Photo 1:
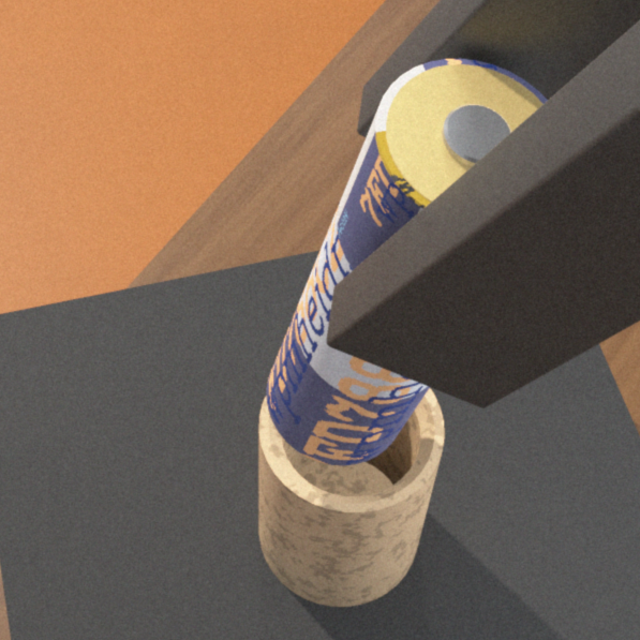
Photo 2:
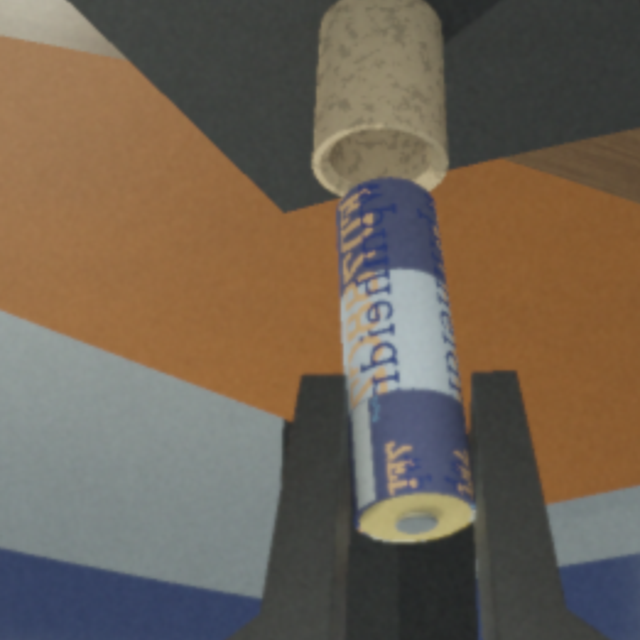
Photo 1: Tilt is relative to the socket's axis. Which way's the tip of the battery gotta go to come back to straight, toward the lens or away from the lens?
Toward
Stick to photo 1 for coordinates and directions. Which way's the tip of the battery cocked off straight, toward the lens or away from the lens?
Away
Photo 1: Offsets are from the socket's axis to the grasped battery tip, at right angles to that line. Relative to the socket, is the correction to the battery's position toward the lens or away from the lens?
Away from the lens
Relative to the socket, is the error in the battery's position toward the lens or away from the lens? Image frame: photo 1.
Toward the lens
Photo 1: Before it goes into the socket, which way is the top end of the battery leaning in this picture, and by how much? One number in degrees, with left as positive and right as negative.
-9.7°
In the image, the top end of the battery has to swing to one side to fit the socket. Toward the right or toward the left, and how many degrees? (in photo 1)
Toward the left, 9.7°
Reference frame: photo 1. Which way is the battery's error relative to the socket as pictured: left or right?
Left
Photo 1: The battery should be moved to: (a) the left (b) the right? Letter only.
b
